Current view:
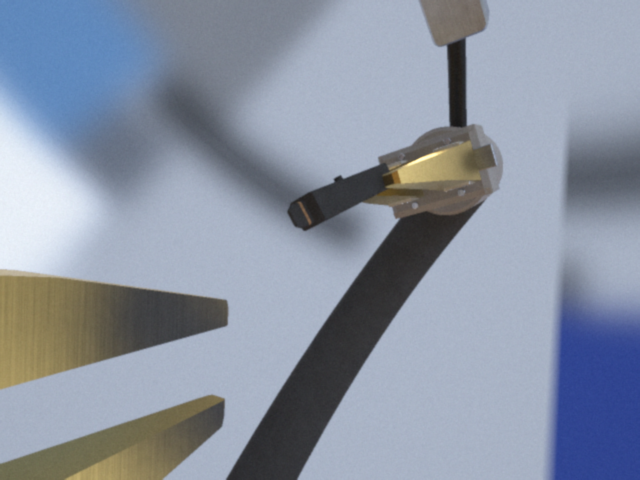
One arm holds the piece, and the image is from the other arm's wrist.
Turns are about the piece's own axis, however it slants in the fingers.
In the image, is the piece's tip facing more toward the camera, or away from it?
Toward
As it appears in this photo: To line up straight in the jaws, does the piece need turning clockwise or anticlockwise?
Clockwise
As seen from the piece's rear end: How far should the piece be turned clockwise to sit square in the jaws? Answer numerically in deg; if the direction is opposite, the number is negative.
-10
